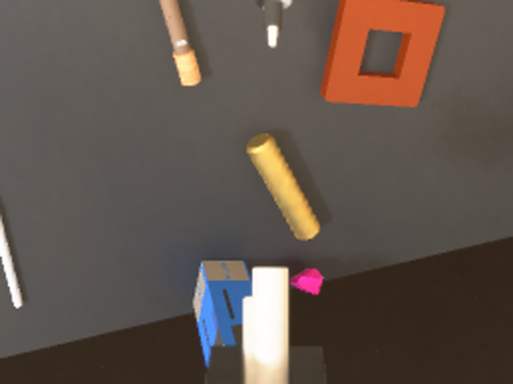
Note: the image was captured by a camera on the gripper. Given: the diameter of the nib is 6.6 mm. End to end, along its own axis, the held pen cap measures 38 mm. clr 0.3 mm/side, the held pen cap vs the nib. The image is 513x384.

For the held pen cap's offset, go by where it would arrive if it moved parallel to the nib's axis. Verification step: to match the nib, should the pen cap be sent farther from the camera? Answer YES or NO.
YES
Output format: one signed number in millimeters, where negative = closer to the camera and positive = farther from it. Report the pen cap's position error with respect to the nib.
-7
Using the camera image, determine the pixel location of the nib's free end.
[272, 45]
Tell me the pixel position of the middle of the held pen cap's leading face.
[270, 267]
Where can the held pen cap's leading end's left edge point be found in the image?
[253, 267]
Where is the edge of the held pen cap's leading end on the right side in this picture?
[288, 267]
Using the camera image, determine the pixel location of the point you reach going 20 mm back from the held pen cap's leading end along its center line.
[270, 343]
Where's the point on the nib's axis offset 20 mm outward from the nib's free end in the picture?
[271, 104]
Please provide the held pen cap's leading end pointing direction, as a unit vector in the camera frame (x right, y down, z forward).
[0.00, -0.97, 0.22]
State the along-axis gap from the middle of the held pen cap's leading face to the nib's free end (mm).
70
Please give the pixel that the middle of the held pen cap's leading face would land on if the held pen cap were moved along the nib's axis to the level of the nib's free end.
[273, 36]
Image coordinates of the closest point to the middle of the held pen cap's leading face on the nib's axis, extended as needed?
[270, 268]
